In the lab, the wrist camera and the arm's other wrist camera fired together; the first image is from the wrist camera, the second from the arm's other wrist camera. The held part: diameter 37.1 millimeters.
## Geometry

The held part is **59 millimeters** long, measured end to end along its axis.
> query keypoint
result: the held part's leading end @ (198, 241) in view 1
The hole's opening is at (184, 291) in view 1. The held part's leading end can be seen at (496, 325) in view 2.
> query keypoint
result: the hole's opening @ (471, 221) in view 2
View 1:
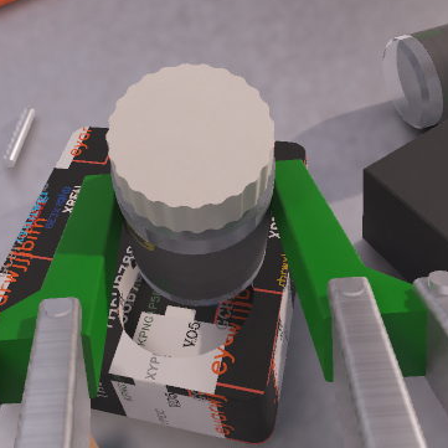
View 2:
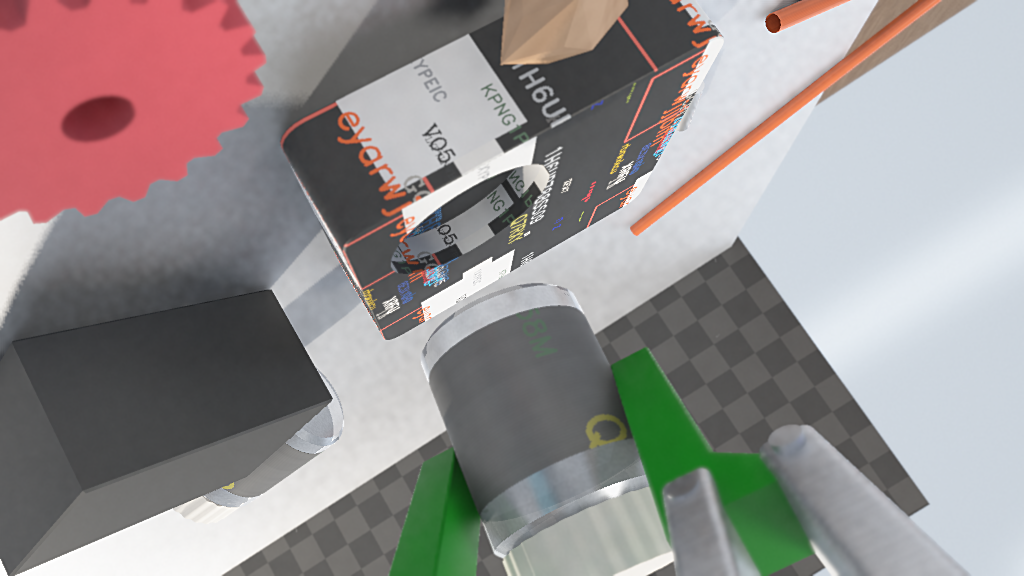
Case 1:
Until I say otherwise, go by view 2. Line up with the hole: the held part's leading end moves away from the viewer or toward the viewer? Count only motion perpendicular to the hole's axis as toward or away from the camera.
Toward
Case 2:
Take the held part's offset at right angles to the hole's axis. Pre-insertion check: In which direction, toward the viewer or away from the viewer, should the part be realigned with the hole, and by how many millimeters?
Toward the viewer, 0.7 mm
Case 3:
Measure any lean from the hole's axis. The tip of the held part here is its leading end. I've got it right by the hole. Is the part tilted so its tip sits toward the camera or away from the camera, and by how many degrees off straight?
Tip away from the camera, 14°
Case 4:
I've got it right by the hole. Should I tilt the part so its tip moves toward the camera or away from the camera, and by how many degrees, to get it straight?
Tip toward the camera, 14°
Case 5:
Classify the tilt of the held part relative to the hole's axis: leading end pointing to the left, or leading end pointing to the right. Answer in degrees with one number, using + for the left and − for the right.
-7
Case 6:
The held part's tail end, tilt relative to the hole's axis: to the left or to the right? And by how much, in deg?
Left, 7 degrees
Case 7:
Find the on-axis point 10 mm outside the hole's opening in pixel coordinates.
(494, 257)
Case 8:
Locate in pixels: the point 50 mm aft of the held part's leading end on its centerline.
(591, 539)
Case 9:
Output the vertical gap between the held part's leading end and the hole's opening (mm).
23.3 mm
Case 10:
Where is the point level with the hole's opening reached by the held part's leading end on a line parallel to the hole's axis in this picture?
(443, 240)
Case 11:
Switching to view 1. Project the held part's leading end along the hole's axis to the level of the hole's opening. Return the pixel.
(209, 289)
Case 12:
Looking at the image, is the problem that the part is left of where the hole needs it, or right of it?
It's right of it.
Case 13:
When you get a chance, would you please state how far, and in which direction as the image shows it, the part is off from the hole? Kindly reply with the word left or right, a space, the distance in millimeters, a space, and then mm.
right 7.6 mm
